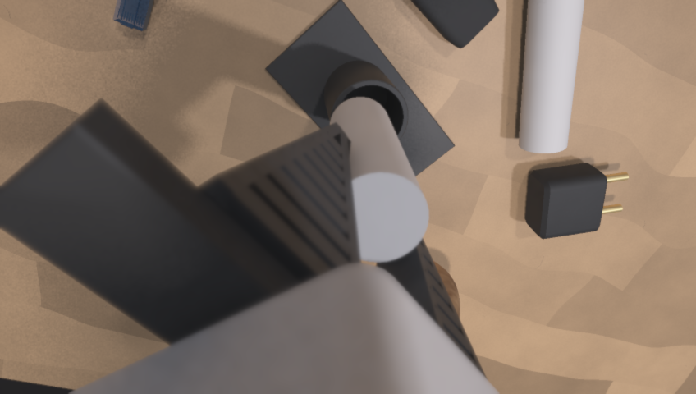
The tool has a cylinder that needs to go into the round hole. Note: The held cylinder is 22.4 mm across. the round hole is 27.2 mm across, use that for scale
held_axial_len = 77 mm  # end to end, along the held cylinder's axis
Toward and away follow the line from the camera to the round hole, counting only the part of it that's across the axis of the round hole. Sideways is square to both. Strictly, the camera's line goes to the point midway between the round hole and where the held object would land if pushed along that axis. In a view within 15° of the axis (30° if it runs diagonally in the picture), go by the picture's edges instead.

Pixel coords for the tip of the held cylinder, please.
(359, 127)

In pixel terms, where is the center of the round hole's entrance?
(369, 119)

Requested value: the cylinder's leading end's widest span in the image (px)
60 px

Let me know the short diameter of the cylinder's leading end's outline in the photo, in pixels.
58 px

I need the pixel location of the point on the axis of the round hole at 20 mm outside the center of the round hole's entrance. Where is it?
(378, 135)

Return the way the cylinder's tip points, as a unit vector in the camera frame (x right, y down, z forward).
[-0.02, -0.41, 0.91]

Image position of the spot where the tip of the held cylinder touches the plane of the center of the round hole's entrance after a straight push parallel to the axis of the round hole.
(355, 117)

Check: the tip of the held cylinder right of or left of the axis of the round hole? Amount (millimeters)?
Left, 4.8 mm

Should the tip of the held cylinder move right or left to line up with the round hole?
Right

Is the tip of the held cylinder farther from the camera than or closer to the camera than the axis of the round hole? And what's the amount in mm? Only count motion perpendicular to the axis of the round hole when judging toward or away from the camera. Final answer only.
Closer, 3.2 mm

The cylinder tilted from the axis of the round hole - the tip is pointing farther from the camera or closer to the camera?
Farther

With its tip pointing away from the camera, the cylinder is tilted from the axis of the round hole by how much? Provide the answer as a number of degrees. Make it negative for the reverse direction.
4

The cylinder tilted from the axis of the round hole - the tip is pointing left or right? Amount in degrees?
Right, 3°

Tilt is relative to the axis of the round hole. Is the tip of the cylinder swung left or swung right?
It's swung right.

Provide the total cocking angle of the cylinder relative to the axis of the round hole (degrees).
5°

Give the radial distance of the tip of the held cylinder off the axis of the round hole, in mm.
5.8 mm
